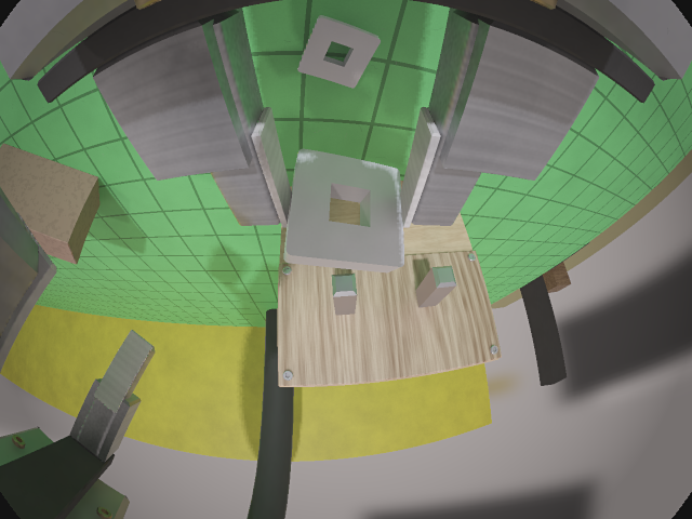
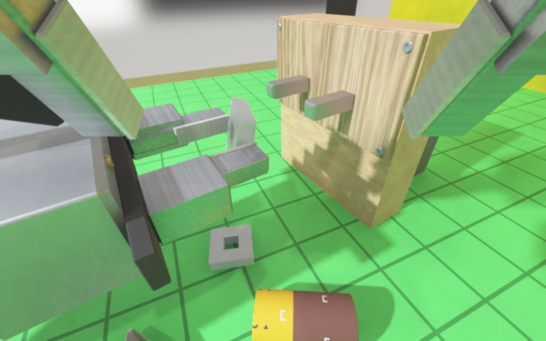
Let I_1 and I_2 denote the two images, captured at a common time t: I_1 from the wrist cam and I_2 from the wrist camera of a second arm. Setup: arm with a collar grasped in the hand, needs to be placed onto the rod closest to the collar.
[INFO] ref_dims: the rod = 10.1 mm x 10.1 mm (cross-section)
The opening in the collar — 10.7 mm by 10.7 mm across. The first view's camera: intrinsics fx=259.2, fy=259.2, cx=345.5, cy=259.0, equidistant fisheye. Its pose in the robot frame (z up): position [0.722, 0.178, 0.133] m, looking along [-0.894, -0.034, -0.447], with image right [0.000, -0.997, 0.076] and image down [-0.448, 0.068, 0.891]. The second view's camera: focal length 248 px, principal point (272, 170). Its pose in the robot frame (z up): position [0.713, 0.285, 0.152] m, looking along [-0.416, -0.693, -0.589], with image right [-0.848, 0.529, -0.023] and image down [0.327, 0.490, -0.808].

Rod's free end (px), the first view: (344, 283)
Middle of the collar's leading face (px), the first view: (341, 216)
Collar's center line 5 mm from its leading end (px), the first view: (347, 209)
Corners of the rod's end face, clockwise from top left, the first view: (335, 276), (351, 275), (353, 290), (336, 291)
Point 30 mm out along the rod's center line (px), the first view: (343, 248)
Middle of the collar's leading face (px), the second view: (246, 135)
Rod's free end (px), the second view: (307, 111)
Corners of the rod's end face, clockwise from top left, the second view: (304, 103), (312, 107), (311, 118), (304, 114)
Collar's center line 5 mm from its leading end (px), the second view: (237, 134)
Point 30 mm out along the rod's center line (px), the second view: (264, 123)
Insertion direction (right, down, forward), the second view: [0.85, -0.33, 0.42]
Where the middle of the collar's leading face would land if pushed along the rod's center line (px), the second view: (307, 117)
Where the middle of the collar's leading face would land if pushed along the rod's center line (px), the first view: (343, 275)
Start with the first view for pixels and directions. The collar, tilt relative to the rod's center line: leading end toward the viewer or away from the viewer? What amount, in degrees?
12.7 deg away
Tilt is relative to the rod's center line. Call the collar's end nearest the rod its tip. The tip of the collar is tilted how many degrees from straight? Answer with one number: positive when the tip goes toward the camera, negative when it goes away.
-12.7°
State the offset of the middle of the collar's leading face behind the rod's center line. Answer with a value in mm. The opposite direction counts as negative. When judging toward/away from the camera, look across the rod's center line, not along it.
+3.8
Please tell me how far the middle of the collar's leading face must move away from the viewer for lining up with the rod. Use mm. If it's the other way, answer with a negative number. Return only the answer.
-3.8
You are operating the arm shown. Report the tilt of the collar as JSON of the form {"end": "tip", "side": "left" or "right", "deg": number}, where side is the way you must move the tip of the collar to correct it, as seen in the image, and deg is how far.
{"end": "tip", "side": "right", "deg": 16.8}
